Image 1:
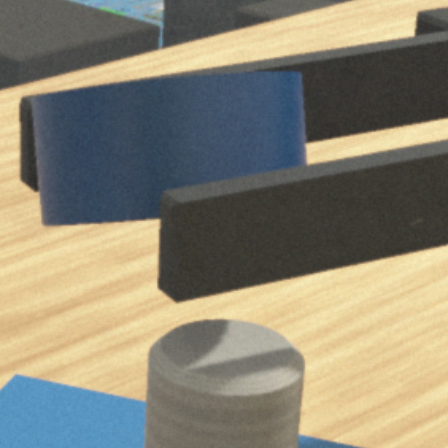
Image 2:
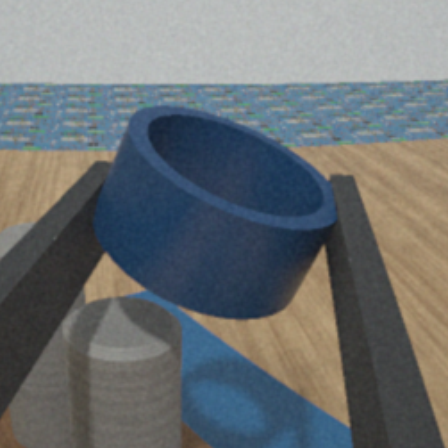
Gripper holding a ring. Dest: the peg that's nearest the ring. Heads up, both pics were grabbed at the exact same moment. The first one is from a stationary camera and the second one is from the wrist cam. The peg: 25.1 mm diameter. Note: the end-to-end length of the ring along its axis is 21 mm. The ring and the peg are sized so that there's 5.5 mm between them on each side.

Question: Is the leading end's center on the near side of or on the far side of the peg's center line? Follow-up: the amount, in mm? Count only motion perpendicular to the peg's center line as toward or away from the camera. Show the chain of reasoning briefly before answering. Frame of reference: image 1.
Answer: Image 1: leading end at (174, 214), peg at (227, 347)
Image 2: leading end at (196, 248), peg at (121, 320)
Let g be the gap along the axis, d the offset away from image 1's camera, and s the offset to the right in image 1
s ≈ -9.7 mm
In image 1 it looks 20.9 mm out along the axis: 0.89 g + 0.45 d + 0.01 s = 20.9
In image 2 it looks 14.4 mm out along the axis: 0.85 g - 0.37 d - 0.37 s = 14.4
Solving: g = 17.7 mm, d = 11.6 mm
Answer: 11.6 mm to the far side

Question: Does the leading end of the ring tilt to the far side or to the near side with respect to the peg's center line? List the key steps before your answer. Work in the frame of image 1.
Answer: If it were straight, the ring would be seen about 68° from end-on
It's seen about 89° from end-on
Its back end leans 89 - 68 = 21° to the far side, so its leading end points to the near side
Answer: Near side

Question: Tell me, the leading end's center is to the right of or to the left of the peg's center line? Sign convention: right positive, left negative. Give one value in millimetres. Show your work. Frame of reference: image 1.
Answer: Leading end at (174, 214), peg at (227, 347)
Gap along the axis ≈ 17.7 mm
Pushed straight on, it lands at (169, 313)
Its miss has a component of 59.7 px left
Scale that way ≈ 6.14 px/mm
Offset = 59.7 / 6.14 = 9.7 mm
Answer: -9.7

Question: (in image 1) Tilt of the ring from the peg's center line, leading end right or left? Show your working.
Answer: Leading end at (174, 214)
20 mm back along its center line: (165, 91)
If it were straight, that would be at (180, 96)
The difference has a component of 16.4 px left
At about 6.32 px/mm, that's 16.4 / 6.32 = 2.6 mm
Its back end leans asin(2.6 / 20) = 7° that way, so its leading end points right
Answer: Right
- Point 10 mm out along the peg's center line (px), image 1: (231, 290)
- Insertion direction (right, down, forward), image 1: [0.01, 0.89, 0.45]
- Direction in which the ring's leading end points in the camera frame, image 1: [0.08, 0.99, 0.10]
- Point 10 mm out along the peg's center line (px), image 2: (120, 279)
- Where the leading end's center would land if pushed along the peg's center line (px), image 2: (194, 322)

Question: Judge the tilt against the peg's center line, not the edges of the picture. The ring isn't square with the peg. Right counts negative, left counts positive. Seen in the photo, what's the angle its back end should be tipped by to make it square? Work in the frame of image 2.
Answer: 20°
